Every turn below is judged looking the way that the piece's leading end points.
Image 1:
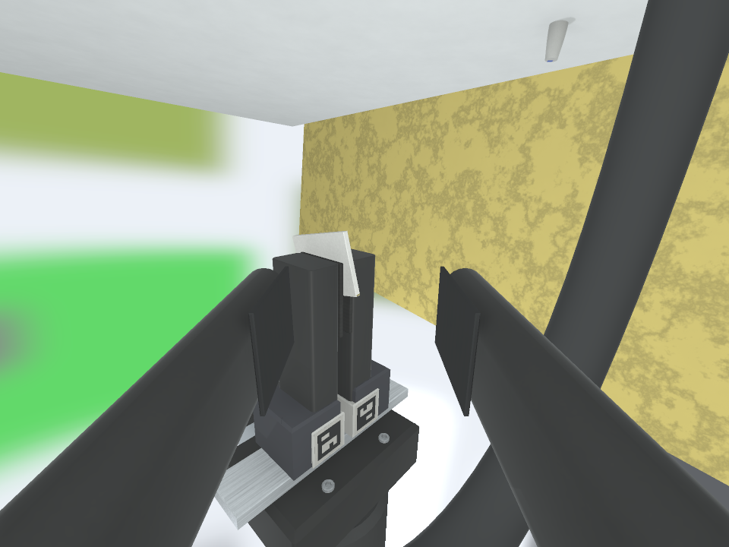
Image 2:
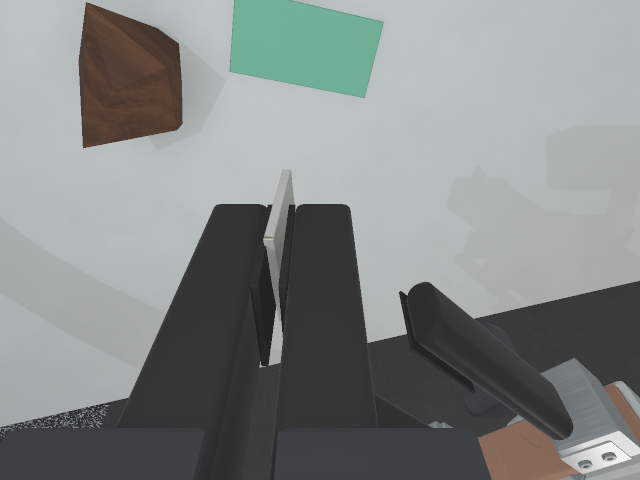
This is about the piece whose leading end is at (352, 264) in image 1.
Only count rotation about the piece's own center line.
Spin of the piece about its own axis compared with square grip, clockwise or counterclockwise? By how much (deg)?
5.6° clockwise
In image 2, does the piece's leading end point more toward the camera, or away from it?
away
